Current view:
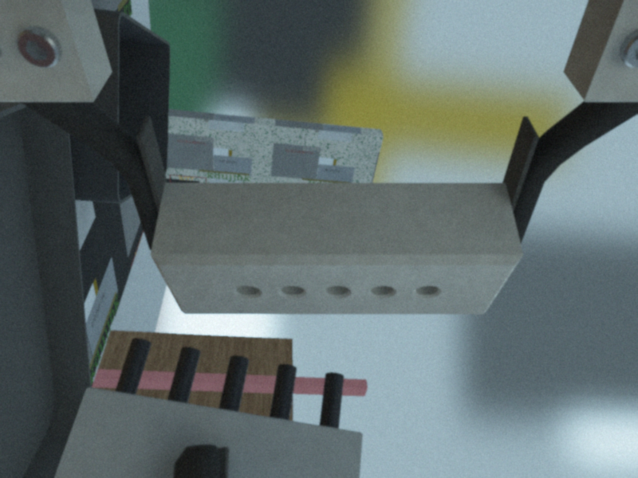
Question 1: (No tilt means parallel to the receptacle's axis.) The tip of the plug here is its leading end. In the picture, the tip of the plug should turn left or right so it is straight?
left
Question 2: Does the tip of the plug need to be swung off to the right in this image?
No.
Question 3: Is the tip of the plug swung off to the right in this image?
Yes.
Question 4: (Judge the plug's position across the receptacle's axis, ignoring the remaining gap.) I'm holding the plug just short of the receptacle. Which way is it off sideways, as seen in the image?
Left.
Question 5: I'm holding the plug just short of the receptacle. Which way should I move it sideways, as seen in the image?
Right.
